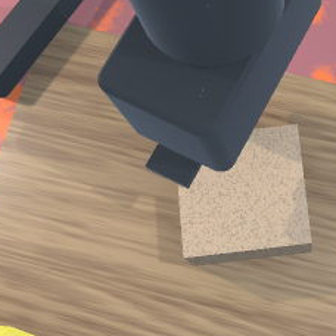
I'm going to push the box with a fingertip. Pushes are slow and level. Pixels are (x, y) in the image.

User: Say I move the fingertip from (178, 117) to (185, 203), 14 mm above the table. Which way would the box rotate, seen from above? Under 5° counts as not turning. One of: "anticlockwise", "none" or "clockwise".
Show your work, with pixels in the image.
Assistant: In the image, it goes mostly down.
The center of mass is at (244, 196).
The push's line passes left of the center of mass.
Pushing down, left of the center of mass, turns it counterclockwise.
Answer: anticlockwise
